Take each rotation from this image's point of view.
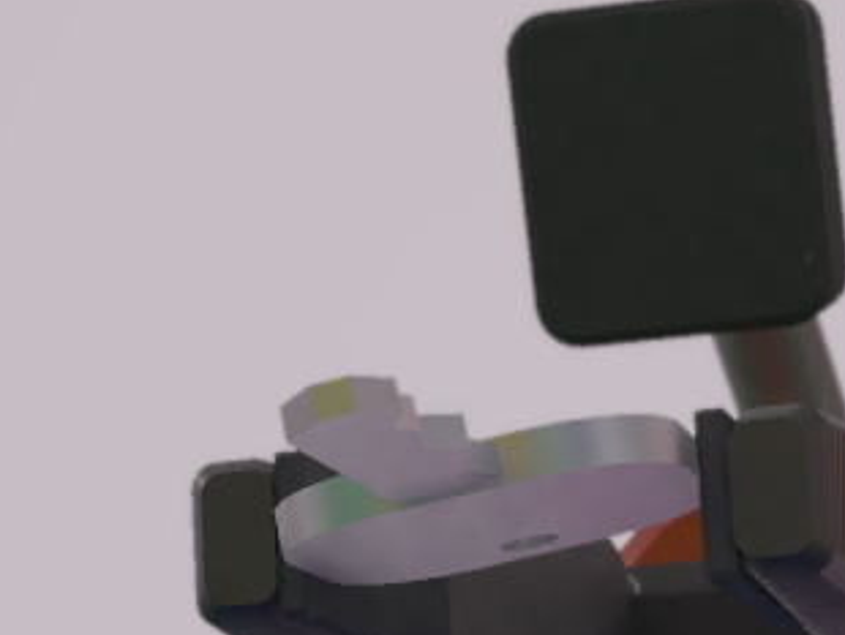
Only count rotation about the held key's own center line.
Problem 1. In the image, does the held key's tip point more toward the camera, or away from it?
toward
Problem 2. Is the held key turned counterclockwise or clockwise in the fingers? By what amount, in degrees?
counterclockwise, 8 deg
